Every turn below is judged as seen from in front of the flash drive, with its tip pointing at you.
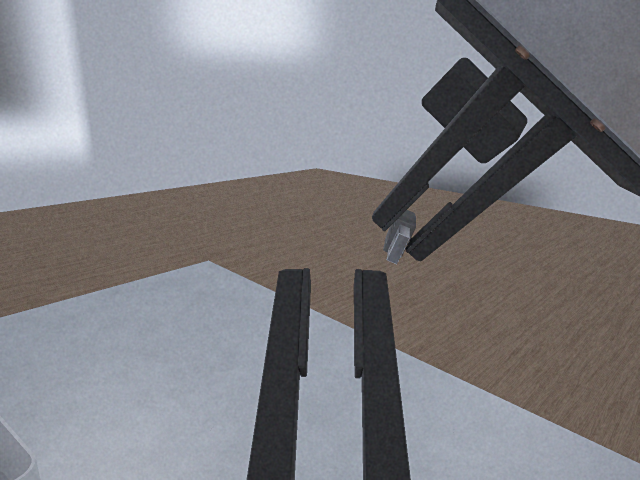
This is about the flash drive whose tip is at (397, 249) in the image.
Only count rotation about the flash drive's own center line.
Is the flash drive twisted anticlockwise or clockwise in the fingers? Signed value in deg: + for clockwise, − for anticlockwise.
-20

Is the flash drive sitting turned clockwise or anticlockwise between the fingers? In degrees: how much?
20 deg anticlockwise
